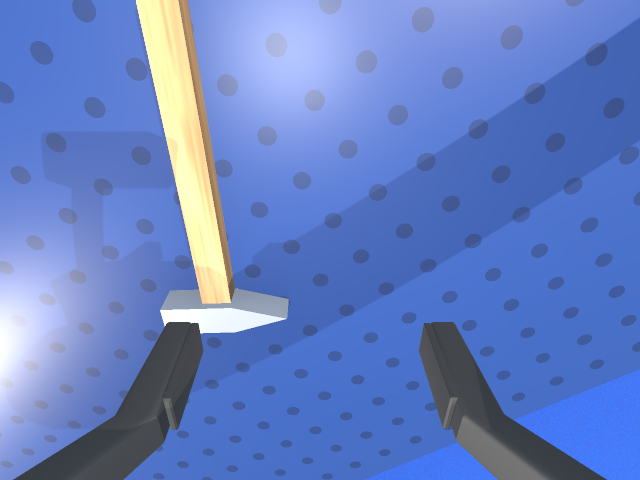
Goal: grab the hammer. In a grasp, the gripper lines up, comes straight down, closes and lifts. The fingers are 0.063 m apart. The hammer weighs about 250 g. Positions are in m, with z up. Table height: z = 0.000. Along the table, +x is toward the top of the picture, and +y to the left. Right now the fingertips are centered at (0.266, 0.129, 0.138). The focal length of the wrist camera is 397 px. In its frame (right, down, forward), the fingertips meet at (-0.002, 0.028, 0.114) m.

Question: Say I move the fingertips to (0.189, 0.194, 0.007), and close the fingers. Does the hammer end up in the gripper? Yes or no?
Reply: Yes
